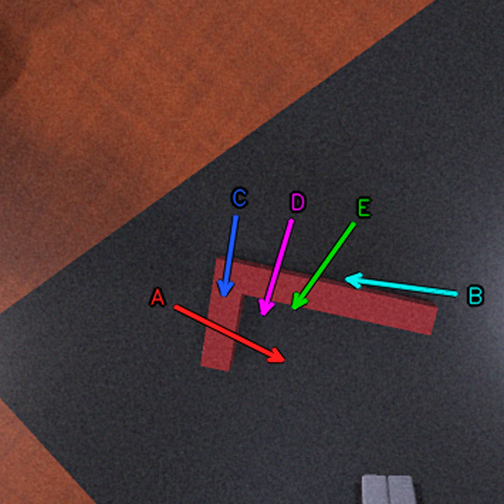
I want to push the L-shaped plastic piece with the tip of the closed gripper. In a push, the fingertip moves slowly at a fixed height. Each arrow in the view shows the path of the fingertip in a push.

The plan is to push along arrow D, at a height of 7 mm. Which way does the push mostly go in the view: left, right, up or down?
down

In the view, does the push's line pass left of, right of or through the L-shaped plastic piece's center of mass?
Left of it

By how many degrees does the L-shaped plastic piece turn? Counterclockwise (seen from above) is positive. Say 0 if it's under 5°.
26
